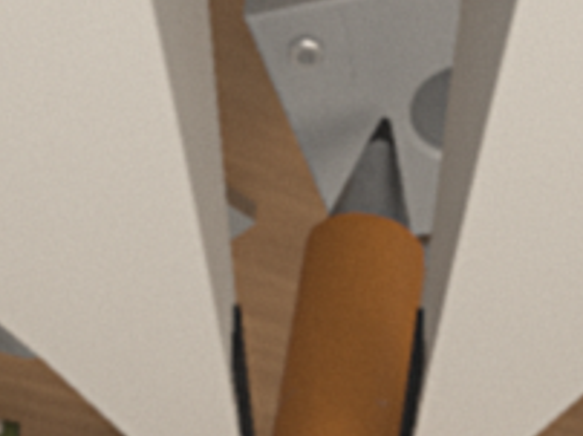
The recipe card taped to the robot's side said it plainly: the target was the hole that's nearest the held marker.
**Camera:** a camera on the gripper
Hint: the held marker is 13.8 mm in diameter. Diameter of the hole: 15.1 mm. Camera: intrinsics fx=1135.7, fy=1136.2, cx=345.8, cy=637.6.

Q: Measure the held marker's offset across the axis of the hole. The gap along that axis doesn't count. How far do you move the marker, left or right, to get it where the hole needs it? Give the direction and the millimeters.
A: 10.3 mm right

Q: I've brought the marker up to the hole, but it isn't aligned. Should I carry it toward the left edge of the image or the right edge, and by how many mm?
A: The right edge, 10.3 mm

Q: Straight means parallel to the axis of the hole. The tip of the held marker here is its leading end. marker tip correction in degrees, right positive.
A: -7

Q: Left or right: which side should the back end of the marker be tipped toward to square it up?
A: Right

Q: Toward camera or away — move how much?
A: 2.1 mm away from the camera.

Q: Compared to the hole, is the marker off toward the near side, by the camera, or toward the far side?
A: Toward the near side, 2.1 mm.
